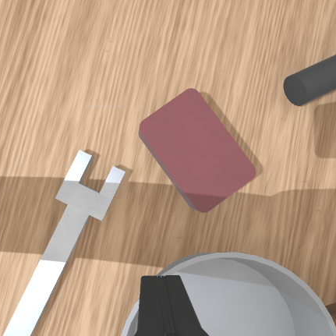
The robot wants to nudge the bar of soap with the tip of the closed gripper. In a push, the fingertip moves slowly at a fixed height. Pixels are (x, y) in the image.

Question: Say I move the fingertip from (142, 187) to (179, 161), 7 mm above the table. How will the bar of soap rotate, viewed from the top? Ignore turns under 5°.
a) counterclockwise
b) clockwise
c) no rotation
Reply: c
